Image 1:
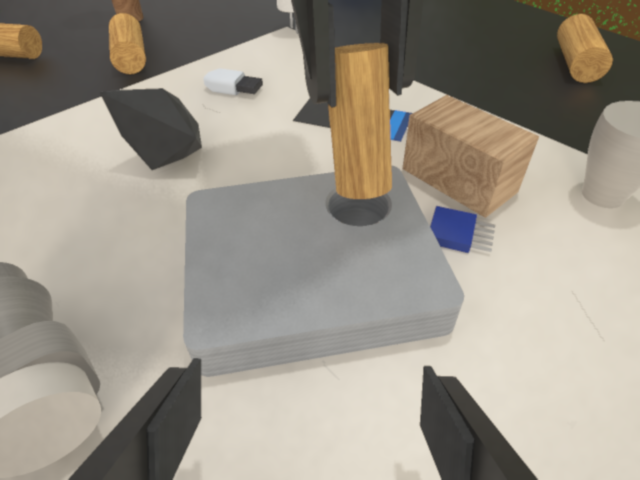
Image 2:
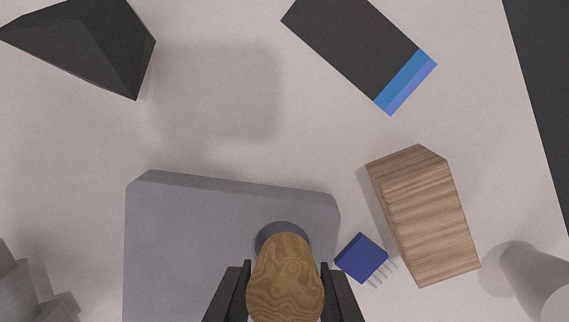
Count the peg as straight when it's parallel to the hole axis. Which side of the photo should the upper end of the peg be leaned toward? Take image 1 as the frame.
The right.
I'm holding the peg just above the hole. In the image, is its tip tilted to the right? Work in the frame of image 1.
Yes
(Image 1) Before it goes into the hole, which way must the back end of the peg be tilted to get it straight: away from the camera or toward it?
The back end must be tilted 16.7° toward the camera.
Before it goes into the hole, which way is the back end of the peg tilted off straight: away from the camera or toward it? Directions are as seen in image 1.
The back end is tilted 16.7° away from the camera.
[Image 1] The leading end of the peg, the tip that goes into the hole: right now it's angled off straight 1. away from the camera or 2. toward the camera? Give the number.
2
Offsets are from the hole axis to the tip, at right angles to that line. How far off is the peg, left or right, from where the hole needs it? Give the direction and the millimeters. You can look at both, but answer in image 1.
1.7 mm right
